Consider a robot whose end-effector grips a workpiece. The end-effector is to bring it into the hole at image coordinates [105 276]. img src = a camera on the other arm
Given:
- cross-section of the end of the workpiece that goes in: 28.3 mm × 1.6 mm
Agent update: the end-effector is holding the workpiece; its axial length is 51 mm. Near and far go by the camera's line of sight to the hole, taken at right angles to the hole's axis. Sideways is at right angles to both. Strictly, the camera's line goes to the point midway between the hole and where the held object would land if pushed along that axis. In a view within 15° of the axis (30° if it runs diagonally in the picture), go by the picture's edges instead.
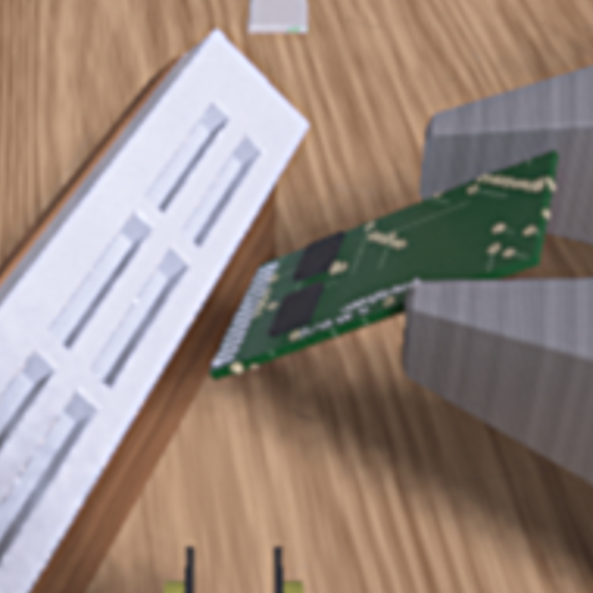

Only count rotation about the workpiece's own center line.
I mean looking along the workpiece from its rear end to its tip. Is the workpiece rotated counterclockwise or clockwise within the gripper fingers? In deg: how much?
clockwise, 15°
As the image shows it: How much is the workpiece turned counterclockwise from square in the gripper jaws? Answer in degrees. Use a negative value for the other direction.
-15
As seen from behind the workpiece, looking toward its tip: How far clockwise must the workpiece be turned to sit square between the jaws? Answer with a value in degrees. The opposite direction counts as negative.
-15
